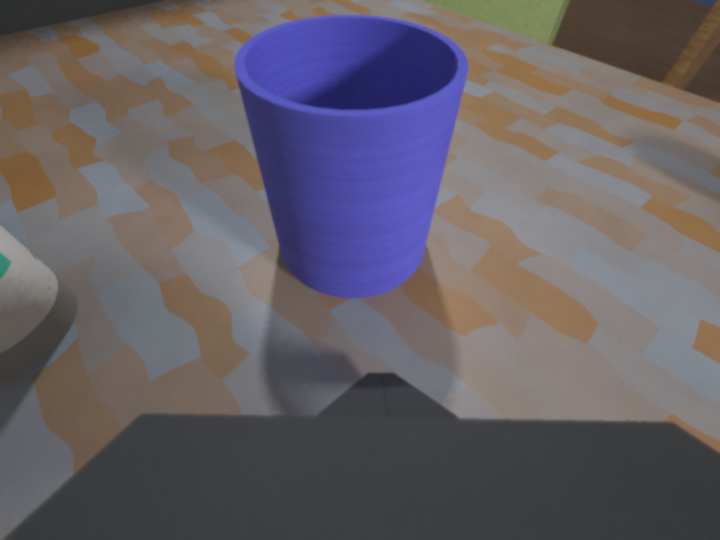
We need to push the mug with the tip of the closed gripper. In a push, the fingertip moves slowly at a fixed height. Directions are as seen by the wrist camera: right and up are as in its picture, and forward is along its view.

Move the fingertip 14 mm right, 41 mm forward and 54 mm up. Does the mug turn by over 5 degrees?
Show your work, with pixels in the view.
The push goes from (380, 383) to (403, 255).
In the view, it goes mostly up.
The center of mass is at (353, 172). Projected to the push's height, it's at (353, 219).
The push's line passes right of the center of mass.
Pushing up, right of the center of mass, turns it counterclockwise.
Answer: Yes
